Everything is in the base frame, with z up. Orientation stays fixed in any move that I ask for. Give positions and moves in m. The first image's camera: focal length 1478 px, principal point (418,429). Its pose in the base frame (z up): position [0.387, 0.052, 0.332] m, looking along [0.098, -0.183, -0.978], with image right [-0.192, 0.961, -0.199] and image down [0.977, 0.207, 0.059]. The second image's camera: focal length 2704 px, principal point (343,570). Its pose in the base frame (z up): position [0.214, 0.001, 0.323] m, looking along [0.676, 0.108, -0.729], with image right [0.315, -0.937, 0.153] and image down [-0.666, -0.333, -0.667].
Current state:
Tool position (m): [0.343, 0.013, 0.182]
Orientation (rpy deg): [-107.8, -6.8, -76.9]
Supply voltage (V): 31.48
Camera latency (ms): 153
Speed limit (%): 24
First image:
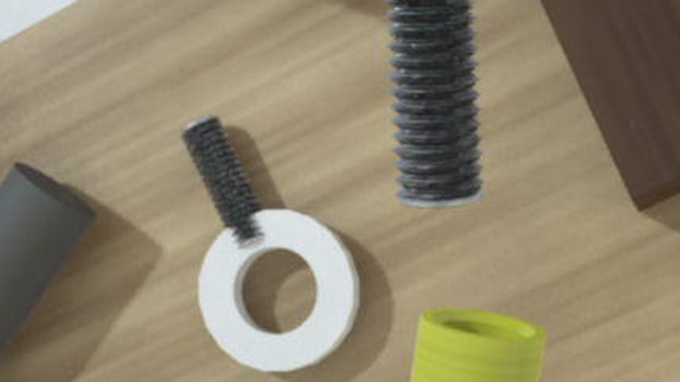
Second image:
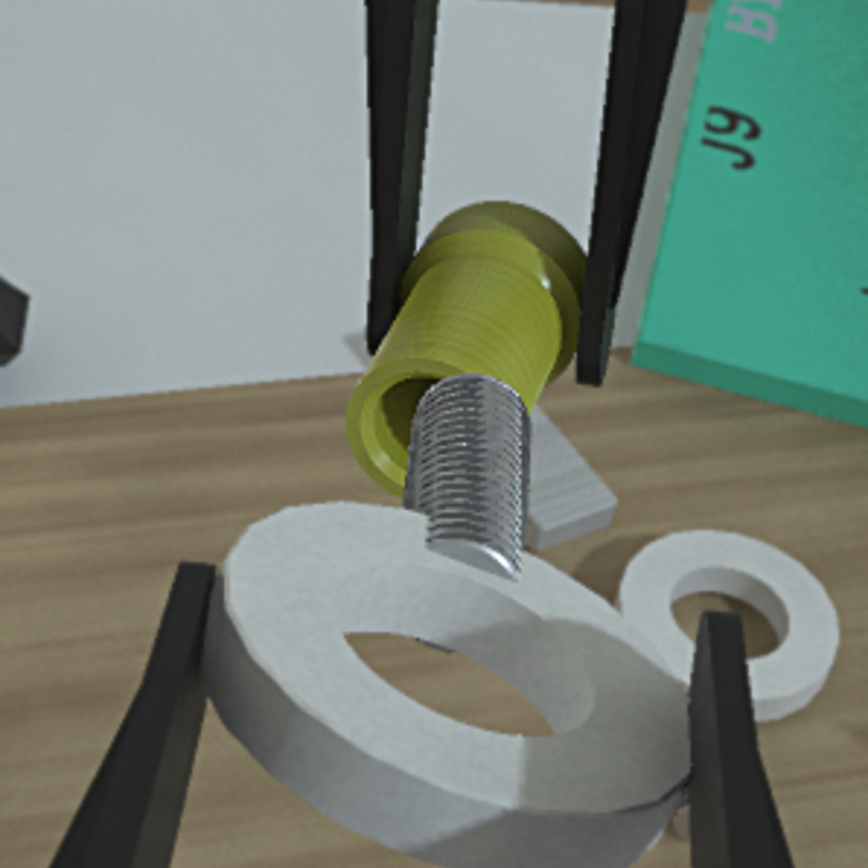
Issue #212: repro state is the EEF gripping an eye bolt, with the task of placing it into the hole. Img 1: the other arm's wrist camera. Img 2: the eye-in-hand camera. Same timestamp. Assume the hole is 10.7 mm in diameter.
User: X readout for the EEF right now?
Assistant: 0.343
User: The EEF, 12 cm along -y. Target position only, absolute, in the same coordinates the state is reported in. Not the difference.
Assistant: [0.343, -0.107, 0.182]
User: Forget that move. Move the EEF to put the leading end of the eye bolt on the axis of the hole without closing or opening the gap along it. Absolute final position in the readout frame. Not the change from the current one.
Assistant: [0.341, 0.018, 0.170]
